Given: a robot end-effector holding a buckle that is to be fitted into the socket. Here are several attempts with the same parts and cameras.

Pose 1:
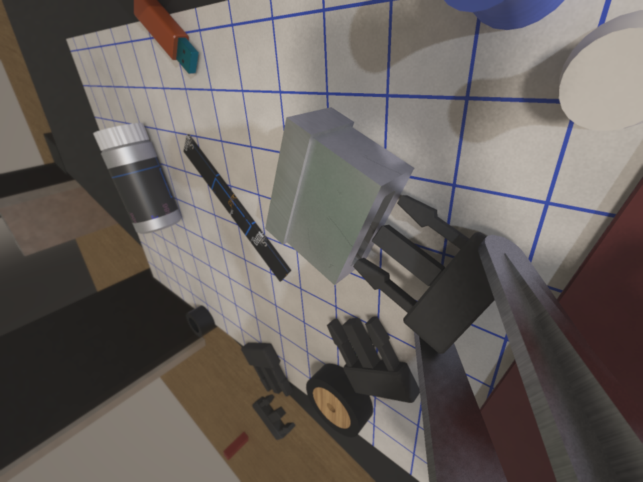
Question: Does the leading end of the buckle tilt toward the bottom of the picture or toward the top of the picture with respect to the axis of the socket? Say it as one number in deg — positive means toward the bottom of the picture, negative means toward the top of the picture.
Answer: 0
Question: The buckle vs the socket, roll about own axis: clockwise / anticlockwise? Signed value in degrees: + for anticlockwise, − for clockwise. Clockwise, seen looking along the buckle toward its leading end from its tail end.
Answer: -23
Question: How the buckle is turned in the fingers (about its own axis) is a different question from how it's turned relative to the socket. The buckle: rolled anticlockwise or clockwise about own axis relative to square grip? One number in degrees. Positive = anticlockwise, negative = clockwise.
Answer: -23
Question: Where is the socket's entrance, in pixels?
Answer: (371, 231)
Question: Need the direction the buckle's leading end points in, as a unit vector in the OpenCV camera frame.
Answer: [-0.71, -0.61, 0.35]

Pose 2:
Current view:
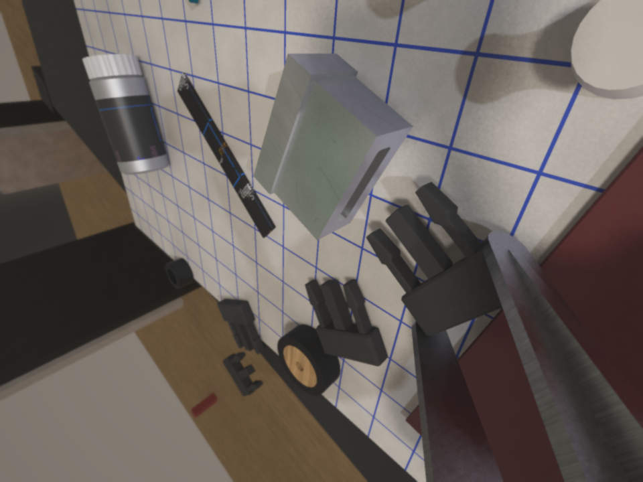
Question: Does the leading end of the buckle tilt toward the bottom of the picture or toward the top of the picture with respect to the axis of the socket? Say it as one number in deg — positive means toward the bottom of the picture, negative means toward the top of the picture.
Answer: -8
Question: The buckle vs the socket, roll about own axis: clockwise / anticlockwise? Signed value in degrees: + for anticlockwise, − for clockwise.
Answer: 0
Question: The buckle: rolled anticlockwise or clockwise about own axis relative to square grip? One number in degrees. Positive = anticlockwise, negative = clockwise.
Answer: -1
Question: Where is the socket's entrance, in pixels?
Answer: (360, 188)
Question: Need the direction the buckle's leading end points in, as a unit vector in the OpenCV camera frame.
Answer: [-0.55, -0.81, 0.20]

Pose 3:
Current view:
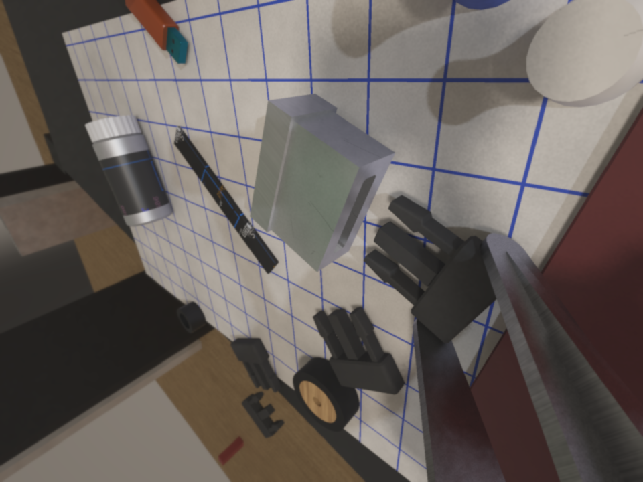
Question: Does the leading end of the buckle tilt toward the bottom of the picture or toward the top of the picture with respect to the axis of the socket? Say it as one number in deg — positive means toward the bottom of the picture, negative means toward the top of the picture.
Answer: -1
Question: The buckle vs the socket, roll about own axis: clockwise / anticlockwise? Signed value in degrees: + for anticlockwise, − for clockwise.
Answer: 5
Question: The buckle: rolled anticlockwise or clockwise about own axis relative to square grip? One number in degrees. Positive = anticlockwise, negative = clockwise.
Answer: 5
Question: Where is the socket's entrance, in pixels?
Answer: (353, 217)
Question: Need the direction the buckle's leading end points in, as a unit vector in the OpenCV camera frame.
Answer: [-0.68, -0.62, 0.38]

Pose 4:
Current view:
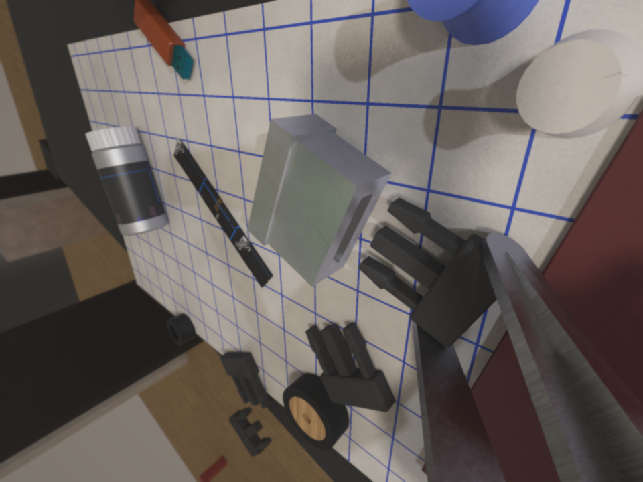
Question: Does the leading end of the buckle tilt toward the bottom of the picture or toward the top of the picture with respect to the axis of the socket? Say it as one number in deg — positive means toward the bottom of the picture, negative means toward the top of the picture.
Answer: 3
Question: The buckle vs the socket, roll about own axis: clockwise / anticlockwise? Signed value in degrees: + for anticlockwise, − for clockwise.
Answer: 1
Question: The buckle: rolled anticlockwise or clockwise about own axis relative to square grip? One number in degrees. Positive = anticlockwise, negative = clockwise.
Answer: -2
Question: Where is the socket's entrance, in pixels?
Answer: (349, 234)
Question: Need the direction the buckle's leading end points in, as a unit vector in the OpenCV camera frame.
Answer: [-0.74, -0.58, 0.34]

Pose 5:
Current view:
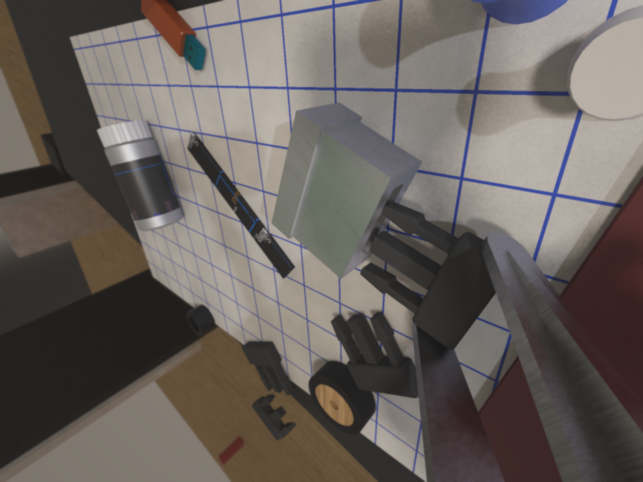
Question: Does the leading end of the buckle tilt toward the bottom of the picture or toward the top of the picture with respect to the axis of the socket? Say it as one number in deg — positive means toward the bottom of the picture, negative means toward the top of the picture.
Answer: 5
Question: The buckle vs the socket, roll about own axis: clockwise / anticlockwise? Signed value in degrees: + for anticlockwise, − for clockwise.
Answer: -3
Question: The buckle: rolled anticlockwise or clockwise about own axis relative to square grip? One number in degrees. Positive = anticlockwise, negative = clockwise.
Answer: -3
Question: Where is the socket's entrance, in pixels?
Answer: (378, 225)
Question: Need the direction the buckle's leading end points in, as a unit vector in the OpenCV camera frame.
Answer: [-0.73, -0.52, 0.44]

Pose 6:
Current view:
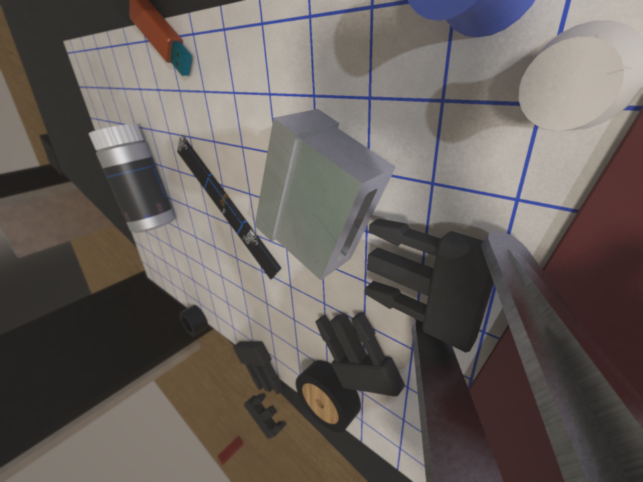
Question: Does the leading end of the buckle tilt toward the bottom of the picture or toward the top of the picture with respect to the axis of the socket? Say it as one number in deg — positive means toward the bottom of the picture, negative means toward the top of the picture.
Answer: 16
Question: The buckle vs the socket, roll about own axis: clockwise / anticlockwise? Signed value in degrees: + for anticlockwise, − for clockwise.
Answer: 0
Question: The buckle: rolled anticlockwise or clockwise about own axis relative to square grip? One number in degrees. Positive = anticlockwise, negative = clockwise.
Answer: 0
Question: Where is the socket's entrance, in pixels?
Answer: (355, 228)
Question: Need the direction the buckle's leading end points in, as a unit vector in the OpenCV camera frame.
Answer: [-0.77, -0.32, 0.56]
